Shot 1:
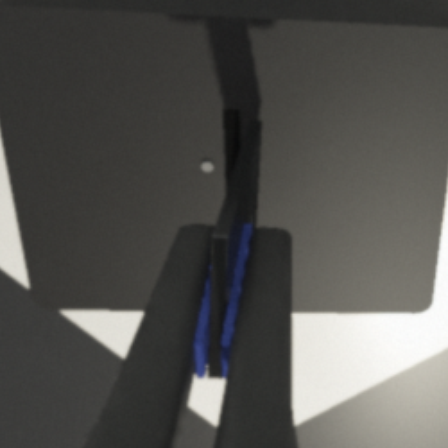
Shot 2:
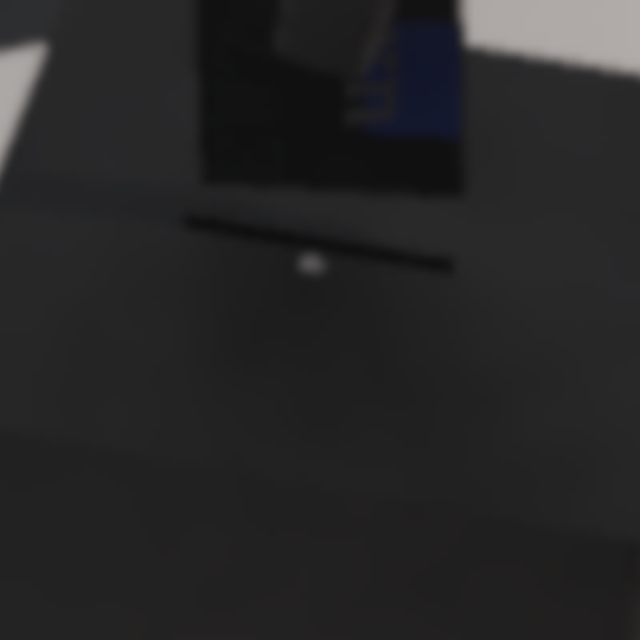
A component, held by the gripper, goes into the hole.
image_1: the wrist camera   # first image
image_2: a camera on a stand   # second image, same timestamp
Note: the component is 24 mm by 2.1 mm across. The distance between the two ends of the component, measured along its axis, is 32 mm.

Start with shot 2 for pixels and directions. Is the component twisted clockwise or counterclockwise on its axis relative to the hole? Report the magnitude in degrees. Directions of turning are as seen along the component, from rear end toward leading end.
Clockwise, 2 degrees
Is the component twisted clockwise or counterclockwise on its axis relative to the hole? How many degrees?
Clockwise, 2 degrees
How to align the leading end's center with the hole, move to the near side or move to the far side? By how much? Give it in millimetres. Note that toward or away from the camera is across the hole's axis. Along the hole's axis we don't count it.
Near side, 4.0 mm
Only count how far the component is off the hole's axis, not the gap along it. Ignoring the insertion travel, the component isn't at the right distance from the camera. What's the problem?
It's too far from the camera.
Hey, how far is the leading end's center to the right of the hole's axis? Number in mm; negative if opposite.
0.5
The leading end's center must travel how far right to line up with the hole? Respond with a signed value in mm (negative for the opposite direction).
-0.5
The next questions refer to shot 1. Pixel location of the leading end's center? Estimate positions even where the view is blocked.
(253, 181)
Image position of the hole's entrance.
(233, 166)
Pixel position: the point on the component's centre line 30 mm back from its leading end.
(219, 300)
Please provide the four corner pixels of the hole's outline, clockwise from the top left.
(223, 109), (239, 110), (241, 219), (227, 218)
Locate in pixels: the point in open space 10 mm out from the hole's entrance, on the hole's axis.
(222, 206)
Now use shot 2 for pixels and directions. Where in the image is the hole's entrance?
(319, 241)
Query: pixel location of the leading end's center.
(333, 187)
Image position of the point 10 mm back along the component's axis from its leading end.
(331, 89)
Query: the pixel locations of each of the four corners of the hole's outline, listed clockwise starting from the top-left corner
(189, 211), (455, 257), (451, 272), (183, 226)
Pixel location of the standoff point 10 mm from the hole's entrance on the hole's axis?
(333, 146)
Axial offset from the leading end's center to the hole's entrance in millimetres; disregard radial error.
3.4 mm
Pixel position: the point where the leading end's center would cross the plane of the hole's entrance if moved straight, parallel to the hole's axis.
(328, 219)
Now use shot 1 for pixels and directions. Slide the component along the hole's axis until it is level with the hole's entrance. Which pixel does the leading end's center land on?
(256, 167)
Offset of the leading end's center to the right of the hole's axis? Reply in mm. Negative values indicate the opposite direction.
4.0
